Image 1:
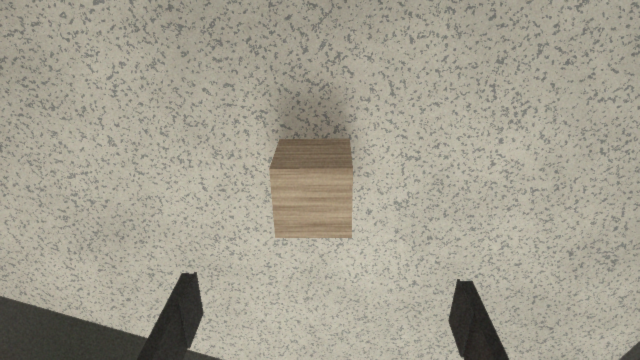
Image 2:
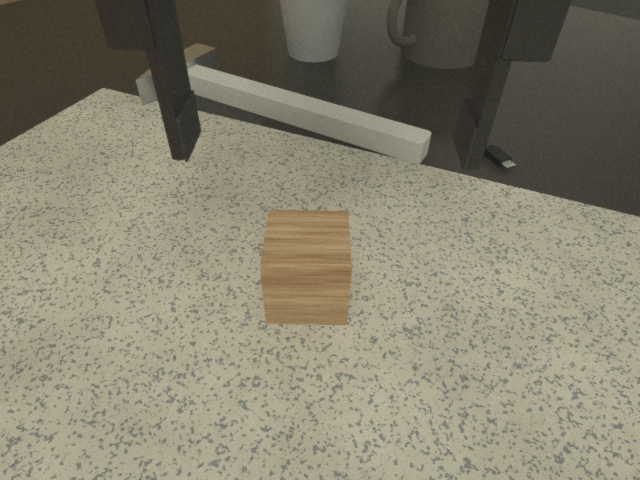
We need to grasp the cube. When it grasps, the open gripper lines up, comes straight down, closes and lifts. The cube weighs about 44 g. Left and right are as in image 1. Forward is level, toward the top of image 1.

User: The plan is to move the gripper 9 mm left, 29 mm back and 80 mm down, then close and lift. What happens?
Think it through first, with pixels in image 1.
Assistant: Open fingertips: [231, 238] and [395, 242]
Their height above the table: 18 mm
Way in: clear.
Between the pads: nothing. They close 7 mm to the side of it.
Answer: The fingers miss it, and close on air.

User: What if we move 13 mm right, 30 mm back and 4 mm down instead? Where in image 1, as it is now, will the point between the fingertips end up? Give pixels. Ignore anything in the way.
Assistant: [353, 341]

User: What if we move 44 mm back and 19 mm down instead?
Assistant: [325, 336]

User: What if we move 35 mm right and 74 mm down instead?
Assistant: [388, 205]
